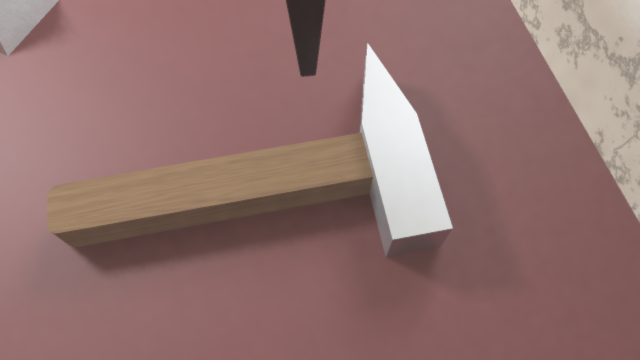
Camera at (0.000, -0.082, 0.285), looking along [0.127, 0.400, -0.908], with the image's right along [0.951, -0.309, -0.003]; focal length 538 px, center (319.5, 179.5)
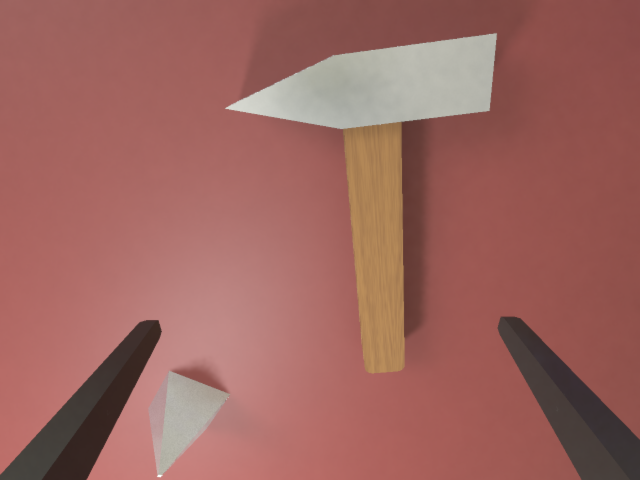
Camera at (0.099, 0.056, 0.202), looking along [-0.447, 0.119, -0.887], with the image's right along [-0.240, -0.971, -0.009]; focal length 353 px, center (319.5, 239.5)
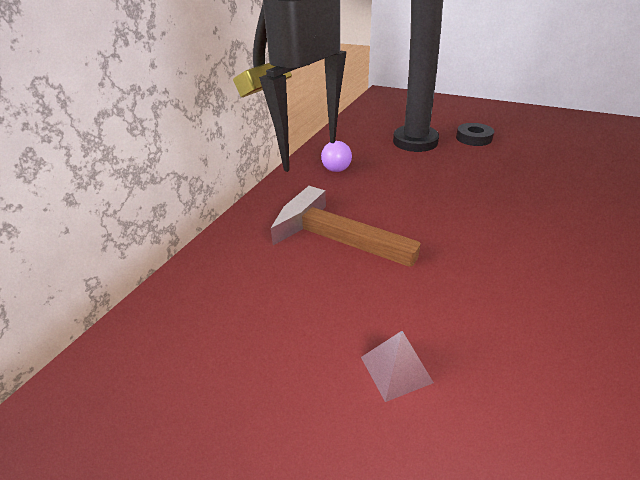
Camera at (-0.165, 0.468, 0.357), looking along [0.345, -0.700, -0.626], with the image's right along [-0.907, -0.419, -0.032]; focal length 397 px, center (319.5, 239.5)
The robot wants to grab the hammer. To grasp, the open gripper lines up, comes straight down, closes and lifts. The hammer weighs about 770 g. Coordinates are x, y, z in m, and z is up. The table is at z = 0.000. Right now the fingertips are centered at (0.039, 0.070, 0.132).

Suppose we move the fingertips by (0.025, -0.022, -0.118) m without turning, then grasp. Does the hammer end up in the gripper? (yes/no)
yes
